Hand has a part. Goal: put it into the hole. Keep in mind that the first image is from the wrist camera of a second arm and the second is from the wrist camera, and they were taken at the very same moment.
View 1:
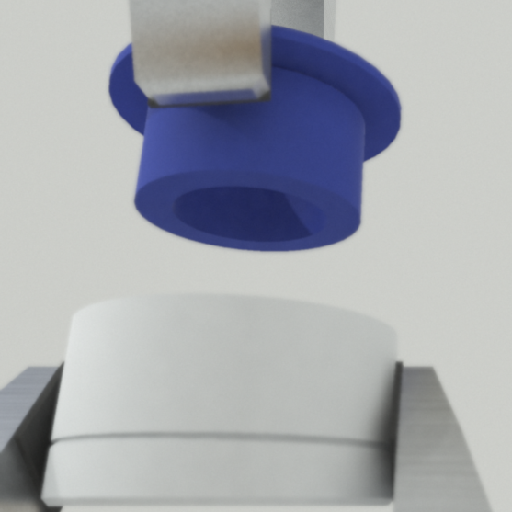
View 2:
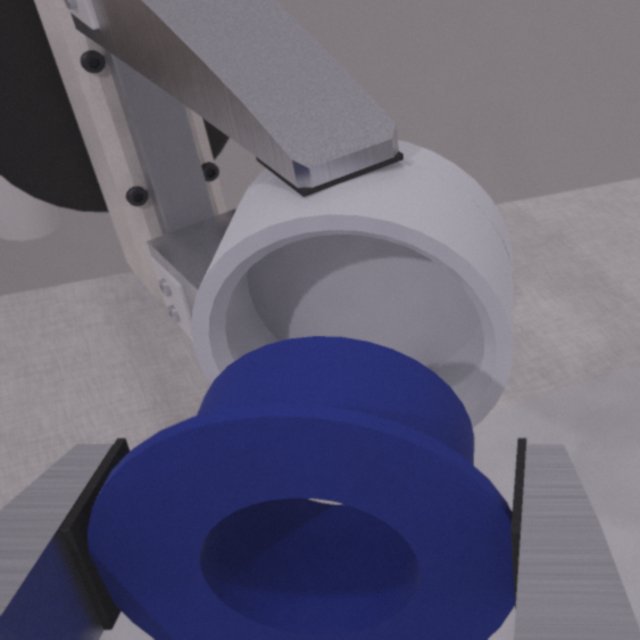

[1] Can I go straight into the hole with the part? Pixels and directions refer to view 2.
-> Yes. It's lined up and straight, so push it straight in.

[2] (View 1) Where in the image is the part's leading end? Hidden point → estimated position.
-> (251, 216)

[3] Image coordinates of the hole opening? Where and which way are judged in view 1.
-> (243, 334)

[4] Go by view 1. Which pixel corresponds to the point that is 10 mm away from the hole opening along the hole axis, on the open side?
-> (248, 276)

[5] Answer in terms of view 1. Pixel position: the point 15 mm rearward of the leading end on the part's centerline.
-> (258, 139)

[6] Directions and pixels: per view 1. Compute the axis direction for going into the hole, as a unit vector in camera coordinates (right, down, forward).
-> [0.00, 0.94, -0.34]

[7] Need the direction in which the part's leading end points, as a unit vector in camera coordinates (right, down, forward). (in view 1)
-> [0.00, 0.94, -0.34]

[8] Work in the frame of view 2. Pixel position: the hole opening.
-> (354, 350)

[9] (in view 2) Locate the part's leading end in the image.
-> (338, 442)

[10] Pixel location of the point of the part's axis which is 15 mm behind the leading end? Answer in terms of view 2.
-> (320, 527)

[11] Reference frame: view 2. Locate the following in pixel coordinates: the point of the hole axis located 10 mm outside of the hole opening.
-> (345, 393)

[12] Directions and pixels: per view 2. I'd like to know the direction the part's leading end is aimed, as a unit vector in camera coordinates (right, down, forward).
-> [-0.03, -0.59, 0.81]

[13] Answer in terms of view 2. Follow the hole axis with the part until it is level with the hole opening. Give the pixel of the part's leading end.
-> (359, 346)

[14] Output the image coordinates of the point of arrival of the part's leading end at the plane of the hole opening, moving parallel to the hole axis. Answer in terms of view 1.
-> (240, 335)

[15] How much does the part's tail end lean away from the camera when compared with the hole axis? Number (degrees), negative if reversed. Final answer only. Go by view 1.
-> 0

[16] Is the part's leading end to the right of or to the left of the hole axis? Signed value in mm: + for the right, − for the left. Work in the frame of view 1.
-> -0.5
